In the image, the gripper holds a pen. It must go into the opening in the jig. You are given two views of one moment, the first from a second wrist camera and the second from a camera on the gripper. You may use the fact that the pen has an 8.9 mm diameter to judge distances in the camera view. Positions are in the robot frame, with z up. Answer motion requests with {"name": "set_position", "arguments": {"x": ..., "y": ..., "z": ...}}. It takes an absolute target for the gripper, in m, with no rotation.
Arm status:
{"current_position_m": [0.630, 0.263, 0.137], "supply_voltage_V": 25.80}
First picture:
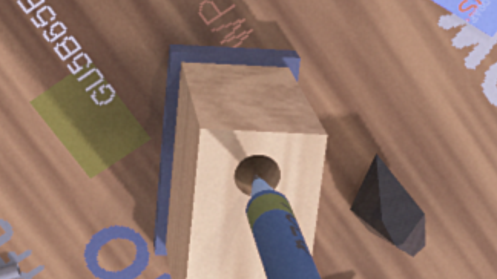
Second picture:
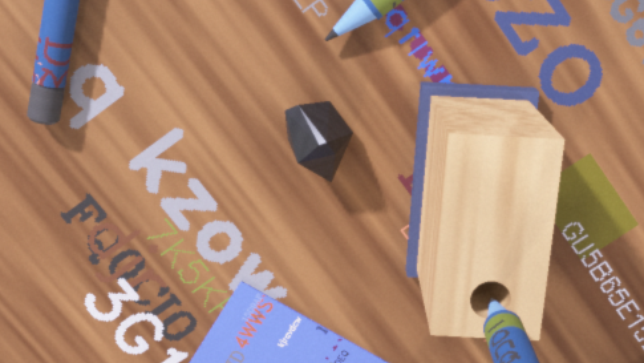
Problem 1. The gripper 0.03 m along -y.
{"name": "set_position", "arguments": {"x": 0.630, "y": 0.233, "z": 0.137}}
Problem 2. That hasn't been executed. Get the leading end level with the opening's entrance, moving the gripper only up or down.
{"name": "set_position", "arguments": {"x": 0.630, "y": 0.263, "z": 0.137}}
